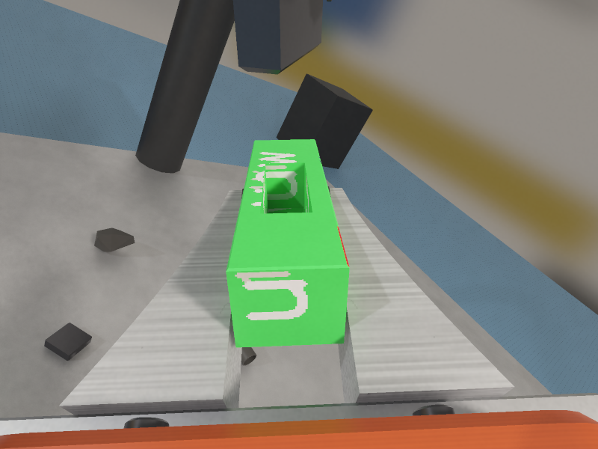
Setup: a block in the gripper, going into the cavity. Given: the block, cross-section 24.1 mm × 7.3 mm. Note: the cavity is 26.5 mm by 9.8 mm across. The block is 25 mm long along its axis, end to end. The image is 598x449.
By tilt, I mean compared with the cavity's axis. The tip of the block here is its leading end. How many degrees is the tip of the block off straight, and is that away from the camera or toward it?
7°, away from the camera
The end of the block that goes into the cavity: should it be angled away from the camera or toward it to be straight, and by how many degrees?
Toward the camera, 7°
